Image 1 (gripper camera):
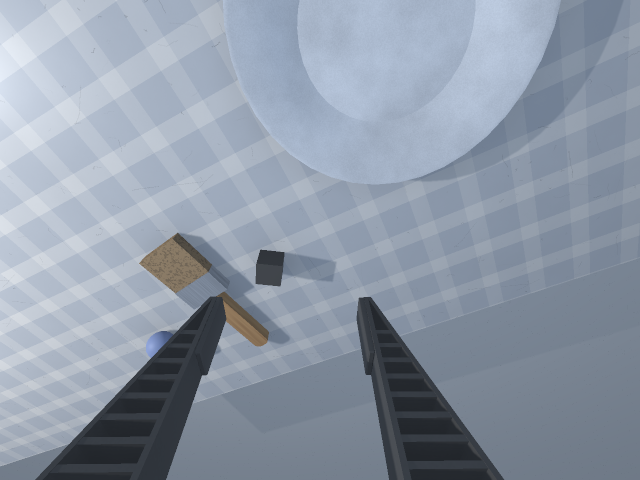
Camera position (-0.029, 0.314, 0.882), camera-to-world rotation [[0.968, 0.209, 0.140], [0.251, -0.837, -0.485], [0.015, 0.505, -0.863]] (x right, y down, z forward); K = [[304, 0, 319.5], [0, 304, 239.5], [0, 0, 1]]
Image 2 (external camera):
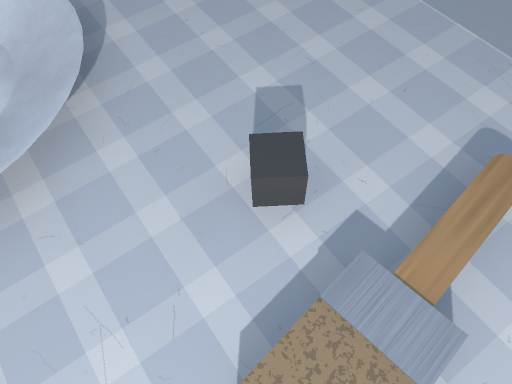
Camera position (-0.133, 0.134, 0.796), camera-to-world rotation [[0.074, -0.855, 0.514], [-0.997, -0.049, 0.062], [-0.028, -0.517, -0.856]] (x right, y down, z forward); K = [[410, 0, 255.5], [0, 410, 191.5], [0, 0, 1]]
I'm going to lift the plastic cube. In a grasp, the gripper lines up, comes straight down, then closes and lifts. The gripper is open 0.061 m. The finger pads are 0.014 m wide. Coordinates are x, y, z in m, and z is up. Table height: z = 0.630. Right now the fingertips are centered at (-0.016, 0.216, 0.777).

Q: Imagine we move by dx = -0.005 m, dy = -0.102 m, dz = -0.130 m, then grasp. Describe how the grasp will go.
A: The fingers miss it, and close on air.

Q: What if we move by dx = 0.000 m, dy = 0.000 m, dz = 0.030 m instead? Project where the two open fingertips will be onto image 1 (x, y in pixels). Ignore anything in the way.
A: (204, 364) and (367, 363)

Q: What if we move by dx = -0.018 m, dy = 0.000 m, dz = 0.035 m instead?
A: (147, 367) and (321, 367)

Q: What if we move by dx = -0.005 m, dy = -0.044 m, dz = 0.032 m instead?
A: (183, 429) and (323, 428)

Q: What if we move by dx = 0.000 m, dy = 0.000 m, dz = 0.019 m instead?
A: (212, 340) and (363, 340)

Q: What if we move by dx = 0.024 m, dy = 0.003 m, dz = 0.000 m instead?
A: (278, 312) and (408, 312)

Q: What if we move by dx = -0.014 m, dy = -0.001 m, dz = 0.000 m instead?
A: (193, 304) and (327, 304)

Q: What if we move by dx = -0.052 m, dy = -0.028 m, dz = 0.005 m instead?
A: (103, 339) and (235, 339)

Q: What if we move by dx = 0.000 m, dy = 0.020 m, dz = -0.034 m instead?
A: (245, 234) and (361, 235)
